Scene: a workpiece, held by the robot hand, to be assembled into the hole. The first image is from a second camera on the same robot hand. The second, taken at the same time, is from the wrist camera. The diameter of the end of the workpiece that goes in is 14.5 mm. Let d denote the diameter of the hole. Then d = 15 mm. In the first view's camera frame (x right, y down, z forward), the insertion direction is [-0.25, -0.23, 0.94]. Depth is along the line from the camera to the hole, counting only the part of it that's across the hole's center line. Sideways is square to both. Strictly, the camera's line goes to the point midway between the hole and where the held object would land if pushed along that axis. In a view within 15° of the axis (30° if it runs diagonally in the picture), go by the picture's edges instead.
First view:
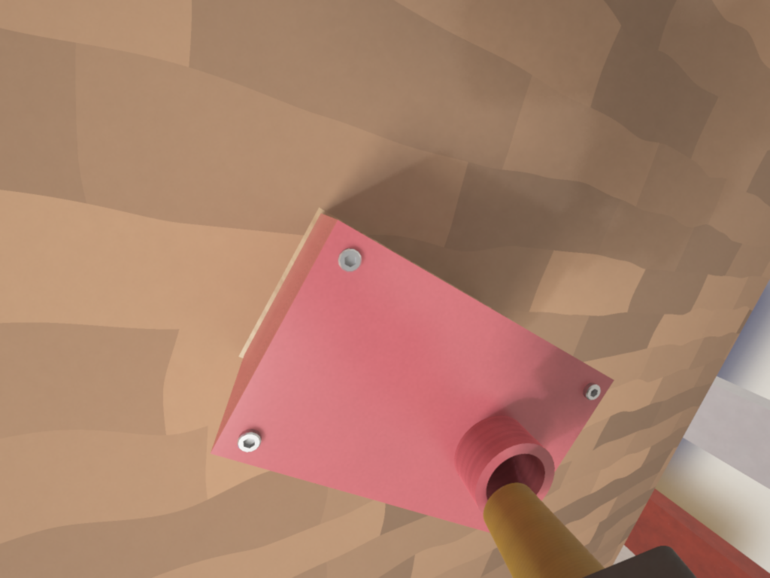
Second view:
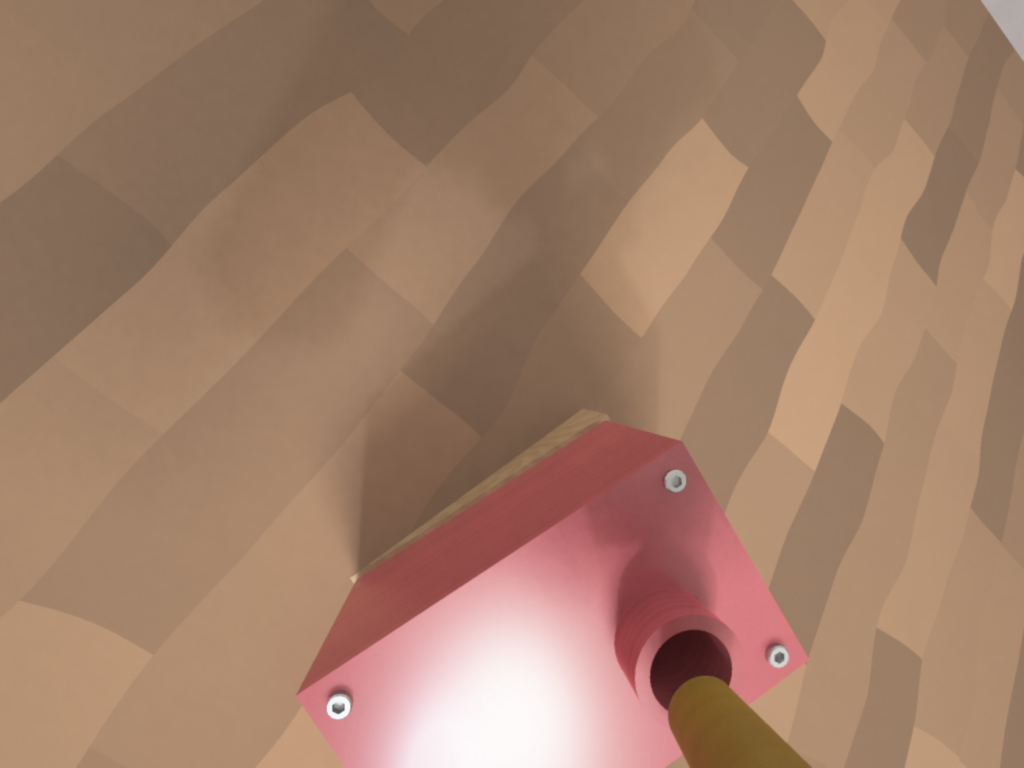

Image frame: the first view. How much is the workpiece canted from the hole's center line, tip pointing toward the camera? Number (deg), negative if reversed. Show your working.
If it were straight, the workpiece would be seen about 55° from end-on
It's seen about 55° from end-on
Its tail end leans 55 - 55 = 0°
Answer: 0
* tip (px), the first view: (508, 507)
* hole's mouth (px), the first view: (516, 482)
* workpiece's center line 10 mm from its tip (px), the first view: (539, 551)
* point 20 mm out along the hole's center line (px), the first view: (586, 572)
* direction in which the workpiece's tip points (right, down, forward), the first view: [-0.25, -0.23, 0.94]
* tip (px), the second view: (702, 712)
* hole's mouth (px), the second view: (691, 673)
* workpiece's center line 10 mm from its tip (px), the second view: (739, 762)
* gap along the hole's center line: 3.2 mm
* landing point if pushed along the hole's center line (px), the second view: (692, 698)
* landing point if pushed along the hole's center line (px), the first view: (500, 495)
